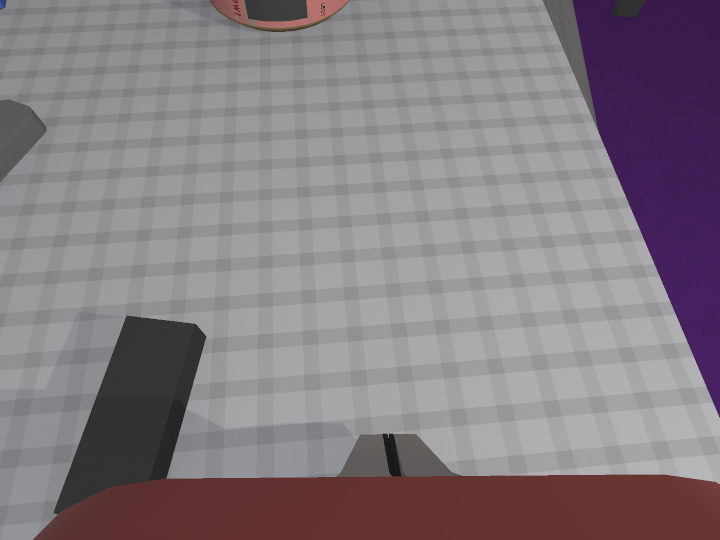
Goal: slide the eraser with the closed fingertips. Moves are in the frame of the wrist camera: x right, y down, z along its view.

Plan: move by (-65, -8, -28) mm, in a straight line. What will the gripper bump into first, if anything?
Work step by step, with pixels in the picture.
Path of the gripper's tip: (387, 461) to (94, 478)
Height above the table: 7 mm to 35 mm
Nothing is in the way.
Answer: Nothing

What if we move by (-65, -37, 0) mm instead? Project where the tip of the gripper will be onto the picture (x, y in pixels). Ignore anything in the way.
(152, 328)
